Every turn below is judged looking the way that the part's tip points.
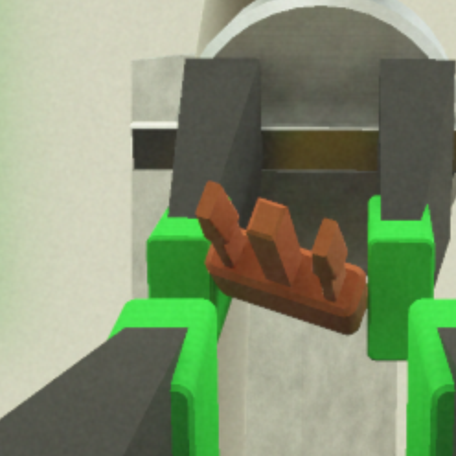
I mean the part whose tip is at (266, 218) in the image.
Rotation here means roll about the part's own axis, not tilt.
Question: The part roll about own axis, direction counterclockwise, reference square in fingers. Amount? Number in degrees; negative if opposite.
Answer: 18
